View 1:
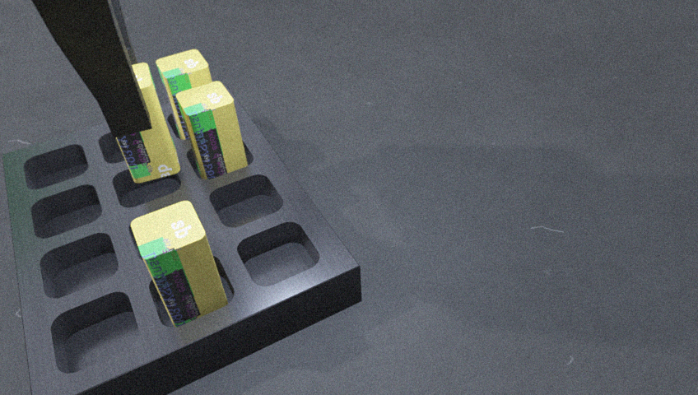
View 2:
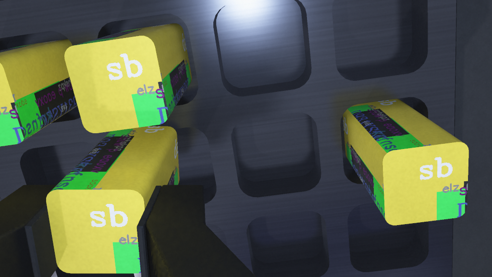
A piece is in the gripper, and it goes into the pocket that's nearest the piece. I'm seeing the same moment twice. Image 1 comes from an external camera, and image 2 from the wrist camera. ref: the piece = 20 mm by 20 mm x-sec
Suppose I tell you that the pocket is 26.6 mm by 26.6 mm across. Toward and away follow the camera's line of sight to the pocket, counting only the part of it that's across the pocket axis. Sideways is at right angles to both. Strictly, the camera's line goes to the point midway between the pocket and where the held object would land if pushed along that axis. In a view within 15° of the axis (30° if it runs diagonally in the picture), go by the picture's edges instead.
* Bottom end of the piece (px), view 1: [155, 164]
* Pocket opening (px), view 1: [146, 182]
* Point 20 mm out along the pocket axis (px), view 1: [132, 145]
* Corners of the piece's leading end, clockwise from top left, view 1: [130, 157], [175, 146], [181, 172], [134, 184]
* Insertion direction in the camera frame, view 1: [0.05, 0.73, 0.68]
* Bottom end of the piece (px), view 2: [145, 157]
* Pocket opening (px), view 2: [171, 170]
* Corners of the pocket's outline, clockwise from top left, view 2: [120, 136], [205, 124], [219, 202], [139, 212]
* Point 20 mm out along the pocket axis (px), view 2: [158, 198]
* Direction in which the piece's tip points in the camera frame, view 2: [0.00, -0.32, 0.95]
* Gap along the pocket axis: 2.7 mm
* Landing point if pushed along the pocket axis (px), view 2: [147, 154]
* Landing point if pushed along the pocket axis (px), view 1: [157, 169]
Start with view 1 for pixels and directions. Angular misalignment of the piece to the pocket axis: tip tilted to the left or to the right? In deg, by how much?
0.1° right
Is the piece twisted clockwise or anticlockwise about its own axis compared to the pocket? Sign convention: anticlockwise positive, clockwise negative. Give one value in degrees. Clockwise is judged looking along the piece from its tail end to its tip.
-8.1
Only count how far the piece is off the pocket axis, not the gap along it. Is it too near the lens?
No
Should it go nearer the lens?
Yes
